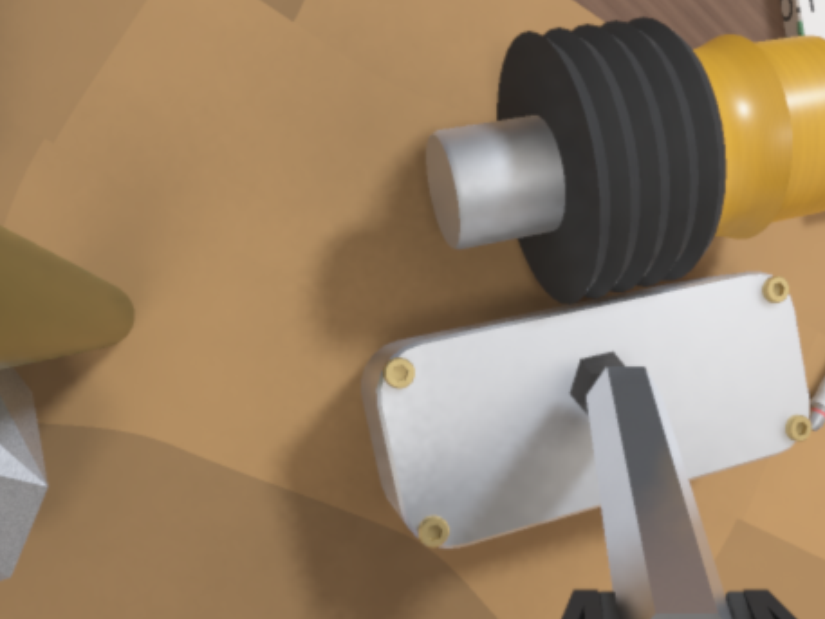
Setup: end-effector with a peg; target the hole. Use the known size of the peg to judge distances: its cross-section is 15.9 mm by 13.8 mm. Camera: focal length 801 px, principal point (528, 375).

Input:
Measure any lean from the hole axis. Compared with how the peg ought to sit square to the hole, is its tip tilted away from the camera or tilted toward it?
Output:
Away from the camera
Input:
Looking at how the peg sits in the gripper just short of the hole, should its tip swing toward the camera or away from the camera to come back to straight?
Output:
Its tip should swing 14° toward the camera.
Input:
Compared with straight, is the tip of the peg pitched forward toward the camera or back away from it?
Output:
The tip is pitched back away from the camera.
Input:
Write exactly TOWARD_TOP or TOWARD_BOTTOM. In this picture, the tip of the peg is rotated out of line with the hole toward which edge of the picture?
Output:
TOWARD_TOP
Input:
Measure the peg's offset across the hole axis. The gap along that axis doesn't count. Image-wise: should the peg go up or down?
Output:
Up
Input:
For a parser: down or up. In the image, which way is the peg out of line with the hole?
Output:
down
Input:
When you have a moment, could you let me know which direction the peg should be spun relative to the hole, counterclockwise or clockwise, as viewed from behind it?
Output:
Counterclockwise
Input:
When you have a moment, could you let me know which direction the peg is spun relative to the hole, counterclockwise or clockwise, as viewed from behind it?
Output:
Clockwise
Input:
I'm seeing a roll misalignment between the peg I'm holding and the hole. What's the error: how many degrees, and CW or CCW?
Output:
8° CW
